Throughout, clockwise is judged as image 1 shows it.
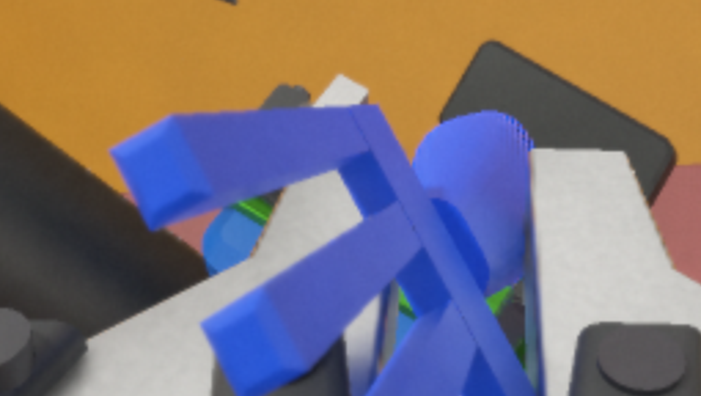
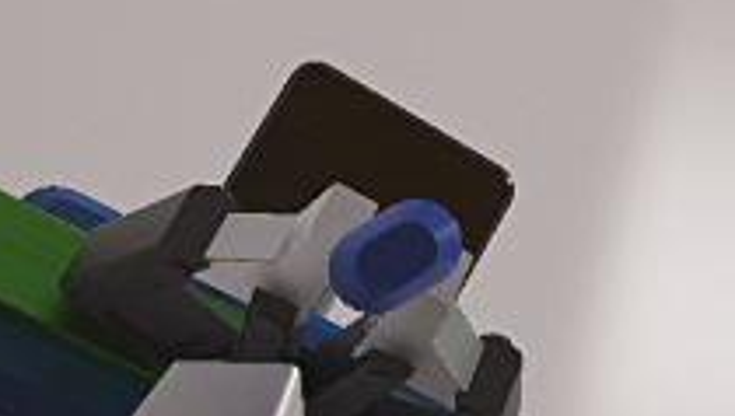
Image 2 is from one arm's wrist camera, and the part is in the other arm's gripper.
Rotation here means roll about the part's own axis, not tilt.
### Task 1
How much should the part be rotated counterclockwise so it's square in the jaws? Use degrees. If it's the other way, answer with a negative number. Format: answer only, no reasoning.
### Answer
-31

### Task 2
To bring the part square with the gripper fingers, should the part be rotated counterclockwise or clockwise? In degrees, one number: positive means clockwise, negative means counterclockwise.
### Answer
31
